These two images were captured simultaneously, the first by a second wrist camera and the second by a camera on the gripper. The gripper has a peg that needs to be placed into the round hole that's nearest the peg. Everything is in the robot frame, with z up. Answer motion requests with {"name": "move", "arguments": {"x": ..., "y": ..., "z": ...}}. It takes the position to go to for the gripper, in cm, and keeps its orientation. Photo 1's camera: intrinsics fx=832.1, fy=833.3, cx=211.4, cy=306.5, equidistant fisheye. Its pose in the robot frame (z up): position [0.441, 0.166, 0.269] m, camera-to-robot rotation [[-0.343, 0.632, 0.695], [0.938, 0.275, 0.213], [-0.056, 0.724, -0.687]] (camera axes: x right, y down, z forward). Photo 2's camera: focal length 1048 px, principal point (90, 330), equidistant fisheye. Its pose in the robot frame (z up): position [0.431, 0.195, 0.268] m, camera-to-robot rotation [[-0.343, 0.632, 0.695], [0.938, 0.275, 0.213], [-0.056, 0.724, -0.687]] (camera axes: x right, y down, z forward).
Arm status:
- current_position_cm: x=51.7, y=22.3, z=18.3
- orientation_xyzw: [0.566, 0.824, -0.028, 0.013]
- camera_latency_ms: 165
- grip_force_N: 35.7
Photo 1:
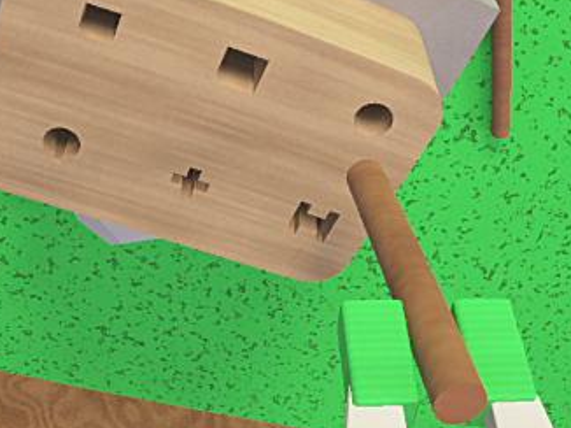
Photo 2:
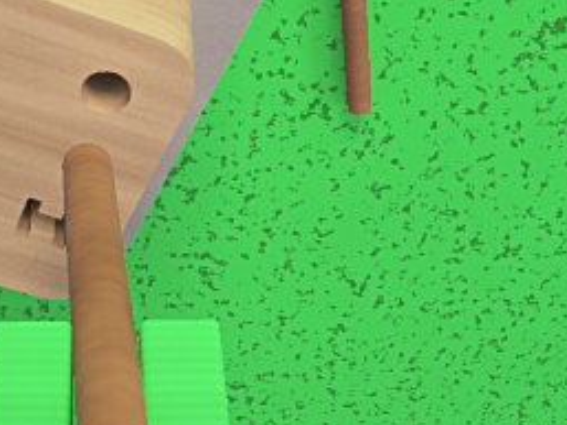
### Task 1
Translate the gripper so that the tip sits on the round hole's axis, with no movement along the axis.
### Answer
{"name": "move", "arguments": {"x": 51.2, "y": 22.3, "z": 18.3}}

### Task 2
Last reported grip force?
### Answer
35.7 N
